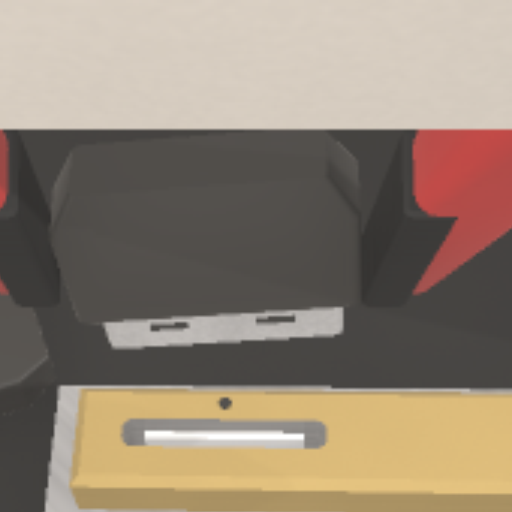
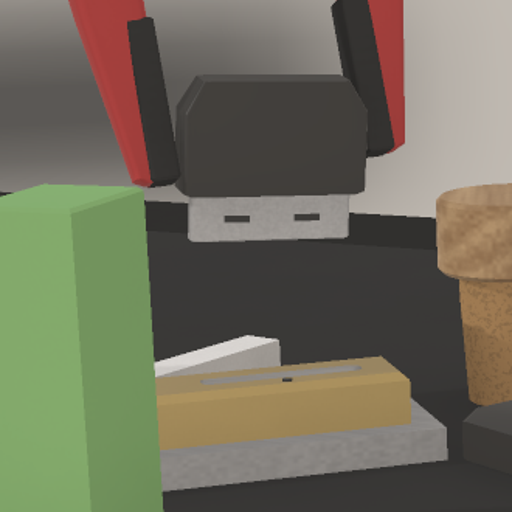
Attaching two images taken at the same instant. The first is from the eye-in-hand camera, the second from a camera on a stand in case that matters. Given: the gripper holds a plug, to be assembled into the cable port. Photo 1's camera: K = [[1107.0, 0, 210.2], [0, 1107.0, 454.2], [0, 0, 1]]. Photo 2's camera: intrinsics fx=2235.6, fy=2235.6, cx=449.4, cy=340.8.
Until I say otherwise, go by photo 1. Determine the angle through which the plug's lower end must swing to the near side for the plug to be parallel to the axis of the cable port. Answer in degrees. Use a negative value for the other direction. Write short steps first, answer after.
If it were straight, the plug would be seen about 32° from end-on
It's seen about 37° from end-on
Its tail end leans 37 - 32 = 5° to the far side, so its lower end points to the near side
Final answer: -5

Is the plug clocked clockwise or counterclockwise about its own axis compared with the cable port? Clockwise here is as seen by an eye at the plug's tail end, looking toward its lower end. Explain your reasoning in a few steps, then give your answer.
Across its lower end, its midline runs from [110, 337] to [343, 323]
Matched to the cable port, that would run from [111, 333] to [343, 327]
So it's rolled about 2° counterclockwise
Final answer: counterclockwise

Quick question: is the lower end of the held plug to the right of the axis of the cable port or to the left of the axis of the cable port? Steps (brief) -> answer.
Lower end at [225, 330], cable port at [223, 433]
Gap along the axis ≈ 27.6 mm
Pushed straight in, it lands at [233, 425]
Its miss has a component of 10.8 px right
Scale that way ≈ 6.42 px/mm
Offset = 10.8 / 6.42 = 1.7 mm
Final answer: right
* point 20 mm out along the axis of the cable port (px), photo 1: [216, 368]
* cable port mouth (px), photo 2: [281, 374]
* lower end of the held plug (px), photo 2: [268, 237]
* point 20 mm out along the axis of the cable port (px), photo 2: [276, 274]
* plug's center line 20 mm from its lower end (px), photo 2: [271, 135]
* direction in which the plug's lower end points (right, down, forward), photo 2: [-0.05, 0.96, 0.27]
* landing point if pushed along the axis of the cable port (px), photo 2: [275, 377]

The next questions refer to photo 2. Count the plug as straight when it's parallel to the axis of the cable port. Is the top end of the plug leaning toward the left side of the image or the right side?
Right side

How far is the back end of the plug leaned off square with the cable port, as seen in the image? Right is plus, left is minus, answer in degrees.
4°
